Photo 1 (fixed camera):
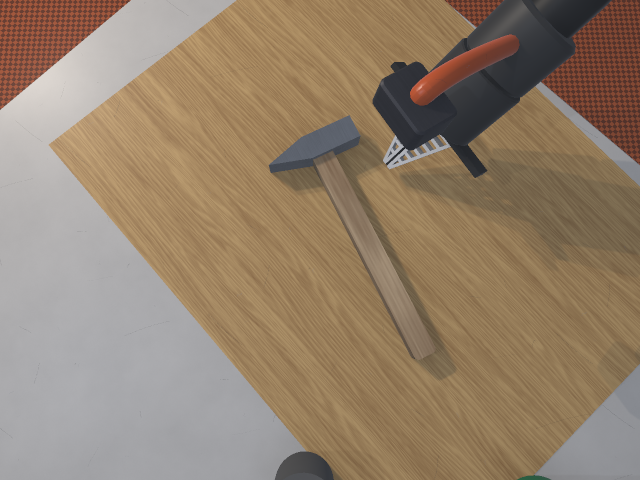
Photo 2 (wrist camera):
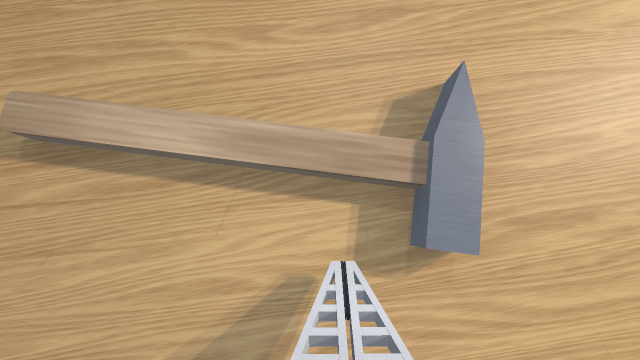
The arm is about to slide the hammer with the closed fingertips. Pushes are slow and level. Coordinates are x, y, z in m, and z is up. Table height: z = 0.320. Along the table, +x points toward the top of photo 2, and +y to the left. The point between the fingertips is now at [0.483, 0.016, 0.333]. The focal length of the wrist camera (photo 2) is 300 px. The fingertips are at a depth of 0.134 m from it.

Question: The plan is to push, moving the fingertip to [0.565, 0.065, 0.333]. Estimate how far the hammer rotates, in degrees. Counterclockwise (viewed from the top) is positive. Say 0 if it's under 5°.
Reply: -21
